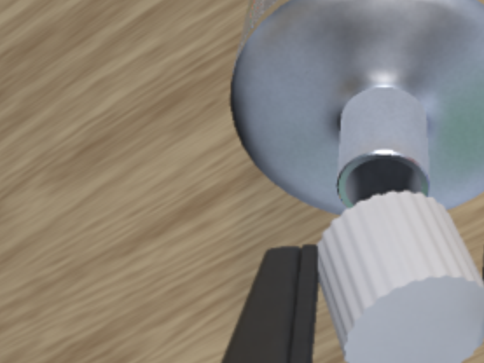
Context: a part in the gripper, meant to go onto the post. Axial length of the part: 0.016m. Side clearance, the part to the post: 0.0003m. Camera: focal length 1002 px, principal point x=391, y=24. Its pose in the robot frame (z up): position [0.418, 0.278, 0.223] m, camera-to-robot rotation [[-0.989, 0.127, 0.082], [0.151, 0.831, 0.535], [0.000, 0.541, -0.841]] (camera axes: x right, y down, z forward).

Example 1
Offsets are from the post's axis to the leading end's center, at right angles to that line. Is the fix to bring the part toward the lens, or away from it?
Toward the lens, 1 mm.
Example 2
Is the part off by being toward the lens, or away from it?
Away from the lens, 1 mm.
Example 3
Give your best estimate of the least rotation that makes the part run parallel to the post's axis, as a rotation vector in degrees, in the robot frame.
[3, 17, 0]
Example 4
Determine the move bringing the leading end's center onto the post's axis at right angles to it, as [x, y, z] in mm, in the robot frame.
[0.1, -0.8, 0.0]
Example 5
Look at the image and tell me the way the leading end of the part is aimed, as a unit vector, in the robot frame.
[0.29, -0.06, -0.95]
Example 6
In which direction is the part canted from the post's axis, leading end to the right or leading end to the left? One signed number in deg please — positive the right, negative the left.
-17
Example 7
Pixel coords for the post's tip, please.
x=383, y=187
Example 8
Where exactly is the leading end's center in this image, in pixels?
x=384, y=246
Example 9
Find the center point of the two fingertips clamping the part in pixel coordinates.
x=400, y=260
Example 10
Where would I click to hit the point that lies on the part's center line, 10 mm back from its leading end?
x=406, y=298
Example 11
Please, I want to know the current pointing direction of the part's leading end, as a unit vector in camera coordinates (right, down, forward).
[-0.30, -0.53, 0.80]
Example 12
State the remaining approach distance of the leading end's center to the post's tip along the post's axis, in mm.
11 mm
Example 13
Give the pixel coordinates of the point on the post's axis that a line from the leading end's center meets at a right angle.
x=382, y=242
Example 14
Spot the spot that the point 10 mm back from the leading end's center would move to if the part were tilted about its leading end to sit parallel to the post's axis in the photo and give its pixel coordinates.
x=384, y=300
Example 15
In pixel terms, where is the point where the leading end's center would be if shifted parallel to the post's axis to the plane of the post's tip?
x=384, y=191
